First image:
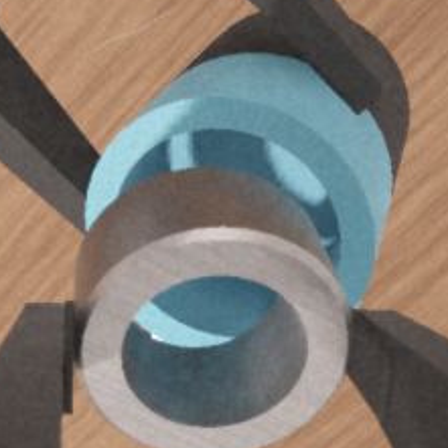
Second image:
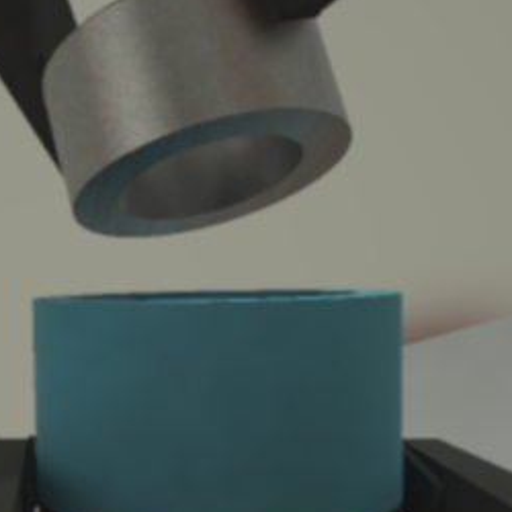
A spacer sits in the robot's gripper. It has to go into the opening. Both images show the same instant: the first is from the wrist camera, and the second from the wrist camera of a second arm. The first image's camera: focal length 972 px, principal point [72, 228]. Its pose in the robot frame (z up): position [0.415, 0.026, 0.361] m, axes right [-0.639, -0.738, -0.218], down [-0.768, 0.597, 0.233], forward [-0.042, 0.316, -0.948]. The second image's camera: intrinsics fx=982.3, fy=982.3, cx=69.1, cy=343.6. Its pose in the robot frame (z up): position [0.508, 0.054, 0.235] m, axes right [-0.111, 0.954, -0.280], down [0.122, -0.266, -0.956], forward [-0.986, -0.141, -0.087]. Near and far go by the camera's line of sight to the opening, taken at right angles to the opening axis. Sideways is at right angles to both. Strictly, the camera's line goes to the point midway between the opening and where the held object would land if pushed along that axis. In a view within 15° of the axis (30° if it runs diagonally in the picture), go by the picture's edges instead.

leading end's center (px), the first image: [198, 279]
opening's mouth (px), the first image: [222, 237]
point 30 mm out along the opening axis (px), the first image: [159, 346]
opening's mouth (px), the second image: [212, 294]
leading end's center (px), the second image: [210, 180]
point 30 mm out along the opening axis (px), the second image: [208, 27]
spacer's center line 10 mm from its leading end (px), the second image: [188, 102]
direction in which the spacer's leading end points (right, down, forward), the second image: [0.22, 0.95, -0.24]
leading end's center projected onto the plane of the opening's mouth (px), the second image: [211, 294]
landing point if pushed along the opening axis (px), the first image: [222, 237]
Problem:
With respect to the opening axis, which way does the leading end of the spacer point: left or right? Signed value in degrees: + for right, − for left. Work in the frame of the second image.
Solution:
14
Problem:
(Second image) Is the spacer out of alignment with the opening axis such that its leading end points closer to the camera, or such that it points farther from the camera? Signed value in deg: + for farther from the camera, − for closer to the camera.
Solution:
-17
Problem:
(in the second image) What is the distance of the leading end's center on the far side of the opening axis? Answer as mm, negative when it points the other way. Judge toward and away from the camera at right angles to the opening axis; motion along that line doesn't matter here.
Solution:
0.0
